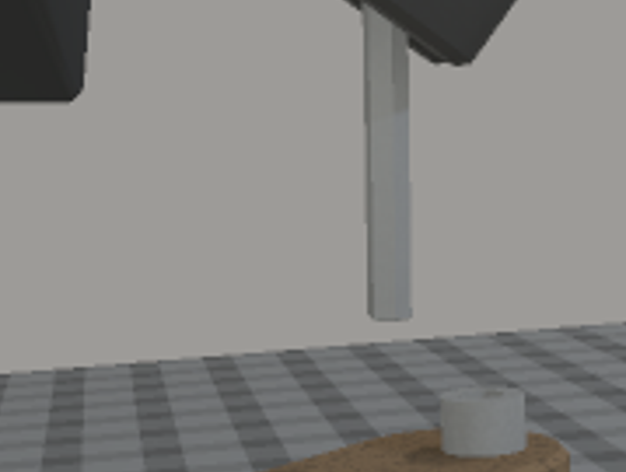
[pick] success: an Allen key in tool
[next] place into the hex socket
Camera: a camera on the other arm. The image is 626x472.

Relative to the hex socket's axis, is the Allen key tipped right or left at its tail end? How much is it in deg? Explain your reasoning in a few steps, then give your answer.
Lower end at [389, 318]
30 mm back along its center line: [385, 30]
If it were straight, that would be at [373, 31]
The difference has a component of 12.5 px right
At about 9.72 px/mm, that's 12.5 / 9.72 = 1.3 mm
Its tail end leans asin(1.3 / 30) = 2° that way, so its lower end points left
Answer: Right, 2 degrees
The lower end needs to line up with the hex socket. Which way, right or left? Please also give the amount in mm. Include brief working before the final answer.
Lower end at [389, 318], hex socket at [481, 394]
Gap along the axis ≈ 8.6 mm
Pushed straight in, it lands at [394, 399]
Its miss has a component of 87.3 px left
Scale that way ≈ 9.48 px/mm
Offset = 87.3 / 9.48 = 9.2 mm
Answer: Right, 9.2 mm
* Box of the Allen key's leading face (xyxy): [368, 315, 411, 322]
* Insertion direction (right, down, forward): [0.06, 0.99, 0.10]
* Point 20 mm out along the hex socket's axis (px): [471, 205]
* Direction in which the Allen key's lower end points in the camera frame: [0.02, 0.99, 0.14]
